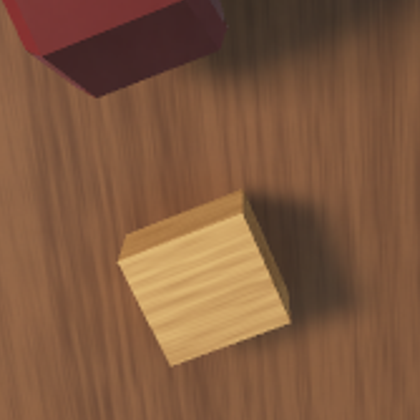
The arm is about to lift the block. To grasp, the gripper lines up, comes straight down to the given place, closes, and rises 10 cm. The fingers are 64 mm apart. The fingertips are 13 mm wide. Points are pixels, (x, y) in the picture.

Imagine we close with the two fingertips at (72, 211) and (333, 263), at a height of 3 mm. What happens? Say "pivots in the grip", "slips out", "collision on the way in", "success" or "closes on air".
success
